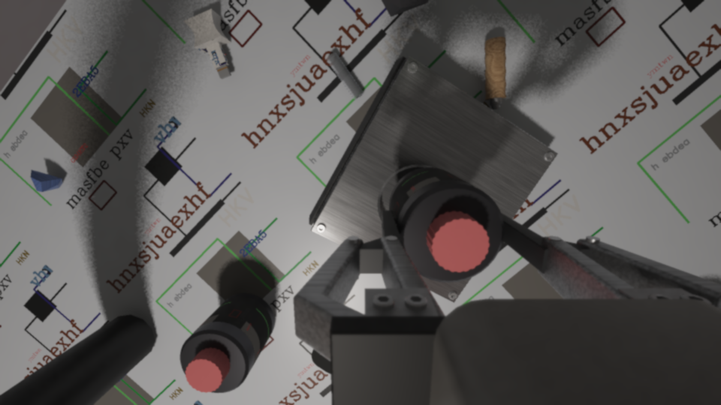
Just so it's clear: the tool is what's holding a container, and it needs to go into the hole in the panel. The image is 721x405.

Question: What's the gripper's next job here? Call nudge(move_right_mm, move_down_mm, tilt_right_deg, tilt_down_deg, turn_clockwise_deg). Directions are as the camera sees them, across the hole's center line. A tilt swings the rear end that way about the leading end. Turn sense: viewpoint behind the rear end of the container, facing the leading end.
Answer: nudge(-2.4, 3.8, 4, 0, 0)
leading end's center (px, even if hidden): (426, 204)
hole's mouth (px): (416, 203)
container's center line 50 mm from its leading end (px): (447, 229)
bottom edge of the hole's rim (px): (414, 238)
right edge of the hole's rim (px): (452, 203)
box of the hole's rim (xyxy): [380, 167, 452, 237]
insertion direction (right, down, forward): [-0.07, -0.25, 0.97]
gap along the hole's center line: 18 mm
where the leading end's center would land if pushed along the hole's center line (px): (420, 198)
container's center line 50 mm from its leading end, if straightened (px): (453, 229)
